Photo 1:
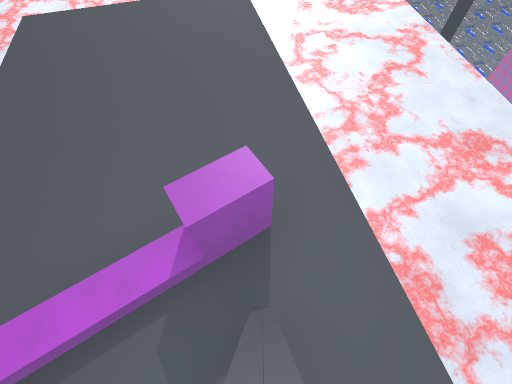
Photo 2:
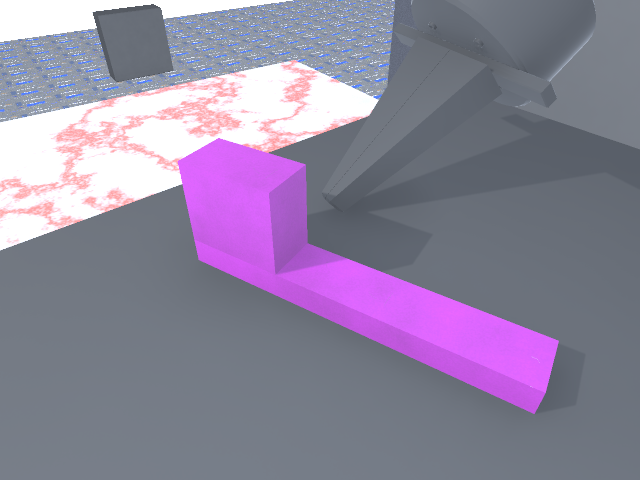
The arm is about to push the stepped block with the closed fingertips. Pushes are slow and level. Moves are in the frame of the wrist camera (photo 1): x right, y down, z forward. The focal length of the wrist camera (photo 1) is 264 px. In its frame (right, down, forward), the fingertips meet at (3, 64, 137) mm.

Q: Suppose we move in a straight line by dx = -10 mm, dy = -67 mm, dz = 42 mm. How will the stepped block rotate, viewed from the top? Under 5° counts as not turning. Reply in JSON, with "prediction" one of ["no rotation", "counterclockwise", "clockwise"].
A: {"prediction": "counterclockwise"}
